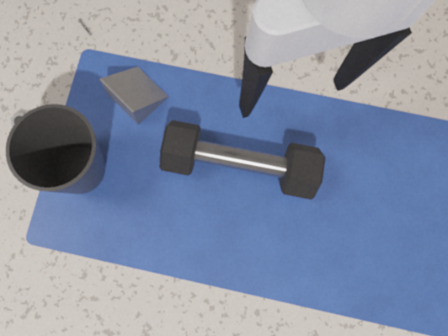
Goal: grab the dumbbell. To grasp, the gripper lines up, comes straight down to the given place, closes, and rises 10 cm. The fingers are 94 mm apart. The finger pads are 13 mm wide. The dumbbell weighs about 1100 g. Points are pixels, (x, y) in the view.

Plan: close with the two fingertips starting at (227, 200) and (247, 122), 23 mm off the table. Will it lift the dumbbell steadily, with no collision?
Yes
